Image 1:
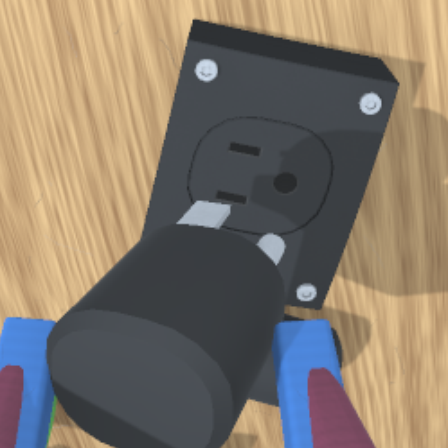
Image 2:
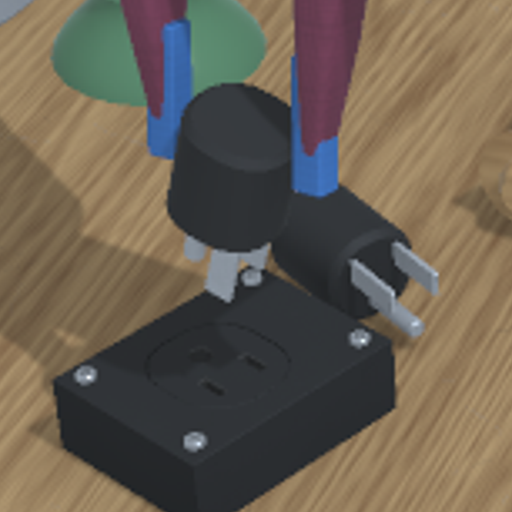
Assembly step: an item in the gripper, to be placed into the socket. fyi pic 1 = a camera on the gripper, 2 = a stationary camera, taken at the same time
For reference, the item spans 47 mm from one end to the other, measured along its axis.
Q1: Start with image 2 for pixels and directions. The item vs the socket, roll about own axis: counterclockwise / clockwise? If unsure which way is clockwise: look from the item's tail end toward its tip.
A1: counterclockwise
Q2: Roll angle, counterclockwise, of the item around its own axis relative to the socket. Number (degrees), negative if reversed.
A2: 13.2
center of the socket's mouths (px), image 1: [260, 179]
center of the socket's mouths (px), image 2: [217, 365]
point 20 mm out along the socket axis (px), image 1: [263, 222]
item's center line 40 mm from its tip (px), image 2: [240, 143]
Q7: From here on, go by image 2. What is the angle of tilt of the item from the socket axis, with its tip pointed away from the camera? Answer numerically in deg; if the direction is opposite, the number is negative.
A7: 12.7
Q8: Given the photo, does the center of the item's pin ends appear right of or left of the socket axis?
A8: right
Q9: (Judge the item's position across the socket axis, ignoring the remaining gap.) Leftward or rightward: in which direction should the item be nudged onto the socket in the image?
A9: Leftward
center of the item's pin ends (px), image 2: [215, 267]
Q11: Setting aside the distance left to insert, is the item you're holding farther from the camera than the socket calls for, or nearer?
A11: Nearer
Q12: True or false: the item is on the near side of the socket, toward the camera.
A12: True
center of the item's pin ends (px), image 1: [241, 239]
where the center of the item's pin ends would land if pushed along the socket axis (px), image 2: [226, 377]
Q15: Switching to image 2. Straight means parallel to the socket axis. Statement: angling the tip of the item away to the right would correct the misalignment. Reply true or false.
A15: true
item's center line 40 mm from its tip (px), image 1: [151, 368]
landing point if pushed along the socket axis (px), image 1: [240, 167]
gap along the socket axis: 32 mm
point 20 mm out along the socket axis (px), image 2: [210, 296]
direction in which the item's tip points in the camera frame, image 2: [-0.29, 0.64, 0.71]
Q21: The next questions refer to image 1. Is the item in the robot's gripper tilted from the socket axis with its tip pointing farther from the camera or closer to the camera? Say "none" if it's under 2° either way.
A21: farther
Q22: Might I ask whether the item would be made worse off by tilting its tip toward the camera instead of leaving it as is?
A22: No
